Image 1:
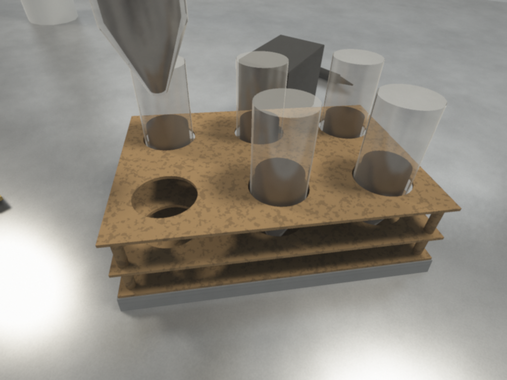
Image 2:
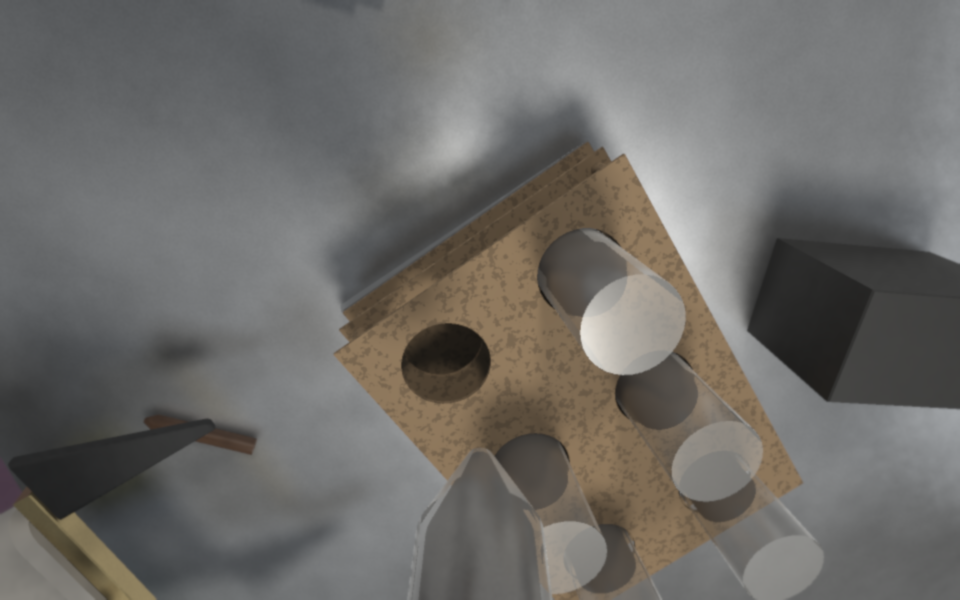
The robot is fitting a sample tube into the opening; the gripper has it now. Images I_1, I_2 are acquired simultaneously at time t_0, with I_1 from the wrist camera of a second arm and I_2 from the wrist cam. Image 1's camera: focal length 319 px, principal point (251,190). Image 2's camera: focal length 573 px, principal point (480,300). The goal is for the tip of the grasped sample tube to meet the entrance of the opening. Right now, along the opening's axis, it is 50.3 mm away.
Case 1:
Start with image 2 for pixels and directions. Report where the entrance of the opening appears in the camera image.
(446,364)
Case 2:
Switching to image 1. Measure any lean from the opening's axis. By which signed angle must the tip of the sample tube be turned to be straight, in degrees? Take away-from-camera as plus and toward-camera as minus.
-9°
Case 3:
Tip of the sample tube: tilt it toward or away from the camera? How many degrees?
Toward, 9°
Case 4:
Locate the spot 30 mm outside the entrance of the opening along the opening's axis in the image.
(154,140)
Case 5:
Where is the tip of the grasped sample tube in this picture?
(158,91)
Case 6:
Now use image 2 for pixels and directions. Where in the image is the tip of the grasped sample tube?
(480,458)
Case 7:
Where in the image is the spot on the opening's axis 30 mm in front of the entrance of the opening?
(454,411)
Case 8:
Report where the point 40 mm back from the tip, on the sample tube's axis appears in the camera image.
(480,591)
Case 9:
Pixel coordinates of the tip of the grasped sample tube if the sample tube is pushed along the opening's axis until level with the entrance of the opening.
(460,369)
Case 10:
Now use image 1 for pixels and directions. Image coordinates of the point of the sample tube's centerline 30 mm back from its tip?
(140,5)
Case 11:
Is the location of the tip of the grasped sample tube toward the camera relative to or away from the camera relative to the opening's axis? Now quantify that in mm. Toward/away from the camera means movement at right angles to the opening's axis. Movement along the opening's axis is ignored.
Away, 2 mm
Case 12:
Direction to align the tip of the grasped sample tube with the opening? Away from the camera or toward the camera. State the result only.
Toward
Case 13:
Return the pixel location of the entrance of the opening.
(165,195)
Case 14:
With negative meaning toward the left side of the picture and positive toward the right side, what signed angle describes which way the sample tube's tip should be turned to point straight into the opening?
-2°
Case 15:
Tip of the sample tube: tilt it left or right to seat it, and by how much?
Left by 2°
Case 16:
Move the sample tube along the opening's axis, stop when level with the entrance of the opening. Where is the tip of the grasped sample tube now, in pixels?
(175,191)
